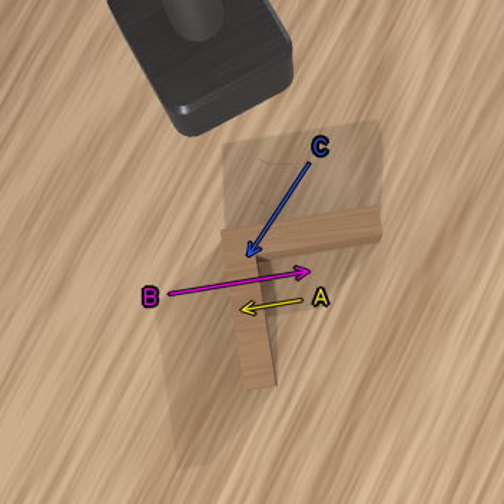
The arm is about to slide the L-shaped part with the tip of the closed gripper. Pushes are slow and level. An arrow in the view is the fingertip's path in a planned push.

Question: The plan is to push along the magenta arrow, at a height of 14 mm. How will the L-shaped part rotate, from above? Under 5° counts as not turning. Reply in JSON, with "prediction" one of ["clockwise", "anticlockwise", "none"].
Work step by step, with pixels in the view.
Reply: The push goes from [169, 294] to [307, 271].
In the view, it goes mostly right.
The center of mass is at [279, 275].
The push's line passes through the center of mass.
Pushing right, through the center of mass, slides it with almost no turn.
Answer: {"prediction": "none"}
